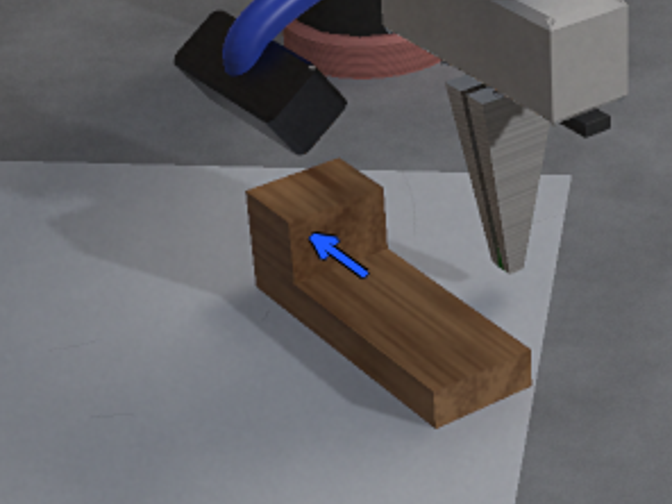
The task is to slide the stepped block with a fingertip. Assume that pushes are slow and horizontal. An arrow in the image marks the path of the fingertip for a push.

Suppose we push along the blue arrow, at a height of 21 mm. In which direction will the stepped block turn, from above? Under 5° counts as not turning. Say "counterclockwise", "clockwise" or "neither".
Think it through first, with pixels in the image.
The push goes from (364, 273) to (314, 237).
In the image, it goes mostly left.
The center of mass is at (365, 286). Projected to the push's height, it's at (364, 274).
The push's line passes through the center of mass.
Pushing left, through the center of mass, slides it with almost no turn.
Answer: neither
